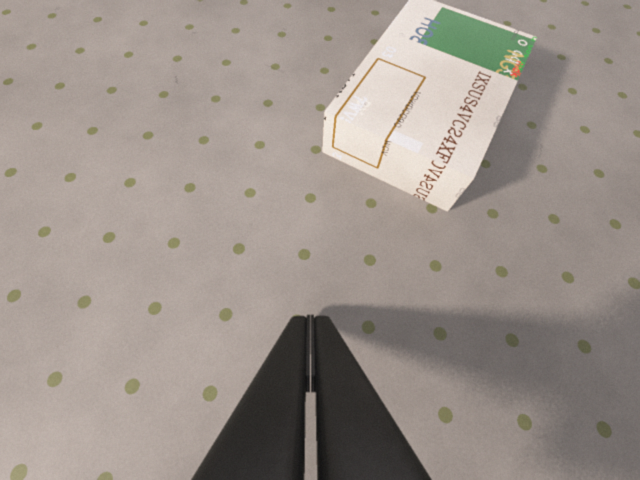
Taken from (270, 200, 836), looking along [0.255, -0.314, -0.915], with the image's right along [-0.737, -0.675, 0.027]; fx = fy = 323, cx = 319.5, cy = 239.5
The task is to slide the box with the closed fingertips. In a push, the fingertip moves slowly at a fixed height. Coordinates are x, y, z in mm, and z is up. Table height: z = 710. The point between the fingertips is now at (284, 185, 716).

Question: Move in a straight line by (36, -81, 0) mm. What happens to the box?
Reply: It slides, and turns clockwise by about 5° (seen from above).

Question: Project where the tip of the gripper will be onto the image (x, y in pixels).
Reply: (371, 140)
